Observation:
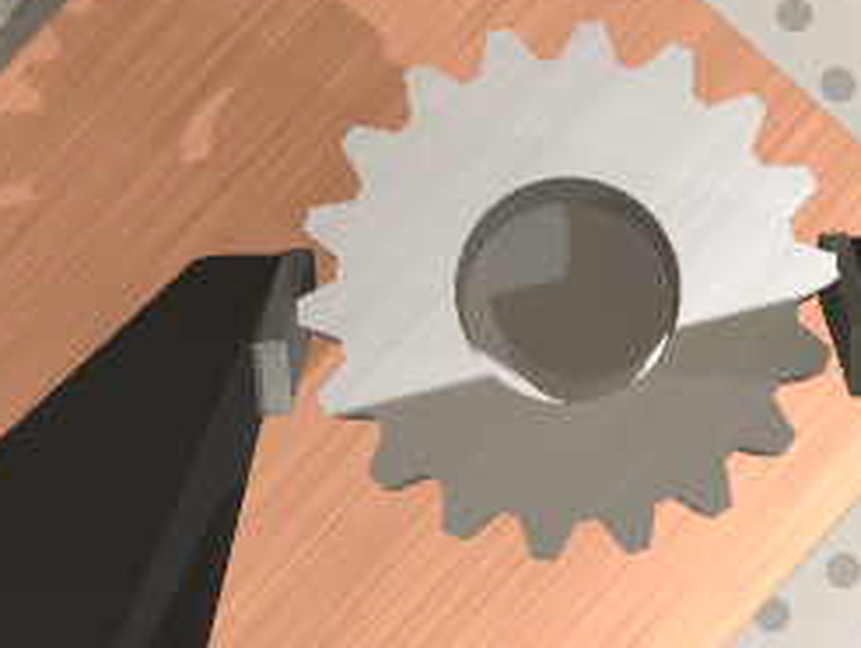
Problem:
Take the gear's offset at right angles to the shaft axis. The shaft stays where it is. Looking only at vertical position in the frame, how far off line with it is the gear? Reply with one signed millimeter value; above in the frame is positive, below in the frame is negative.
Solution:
-2.0 mm

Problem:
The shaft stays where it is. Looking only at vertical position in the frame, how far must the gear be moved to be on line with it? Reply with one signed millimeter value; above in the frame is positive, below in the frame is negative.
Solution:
+2.0 mm

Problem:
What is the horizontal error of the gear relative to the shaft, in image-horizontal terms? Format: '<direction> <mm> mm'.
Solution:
left 1.1 mm

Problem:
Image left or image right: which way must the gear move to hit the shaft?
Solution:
Image right
